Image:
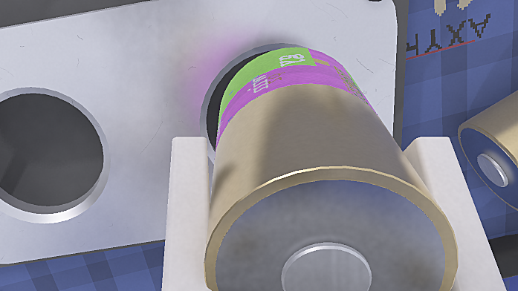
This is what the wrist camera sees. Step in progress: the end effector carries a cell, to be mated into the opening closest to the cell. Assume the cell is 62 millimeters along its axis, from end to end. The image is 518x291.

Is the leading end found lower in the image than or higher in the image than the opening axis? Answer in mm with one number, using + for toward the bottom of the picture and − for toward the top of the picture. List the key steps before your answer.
Leading end at (287, 116), opening at (273, 120)
Gap along the axis ≈ 9.5 mm
Pushed straight in, it lands at (277, 106)
Its miss has a component of 13.9 px toward the top of the picture
Scale that way ≈ 3.76 px/mm
Offset = 13.9 / 3.76 = 3.7 mm
Answer: -3.7
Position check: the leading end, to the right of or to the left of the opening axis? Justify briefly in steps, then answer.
Leading end at (287, 116), opening at (273, 120)
Gap along the axis ≈ 9.5 mm
Pushed straight in, it lands at (277, 106)
Its miss has a component of 2.8 px right
Scale that way ≈ 3.79 px/mm
Offset = 2.8 / 3.79 = 0.7 mm
Answer: right
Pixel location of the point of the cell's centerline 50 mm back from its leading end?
(314, 230)
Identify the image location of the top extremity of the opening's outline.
(280, 51)
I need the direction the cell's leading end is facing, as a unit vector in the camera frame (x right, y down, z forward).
[0.15, -0.50, 0.85]
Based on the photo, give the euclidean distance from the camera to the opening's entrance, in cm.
13.4 cm
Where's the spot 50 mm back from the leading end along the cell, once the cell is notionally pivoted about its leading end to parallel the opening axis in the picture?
(378, 204)
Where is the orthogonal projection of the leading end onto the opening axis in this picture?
(282, 130)
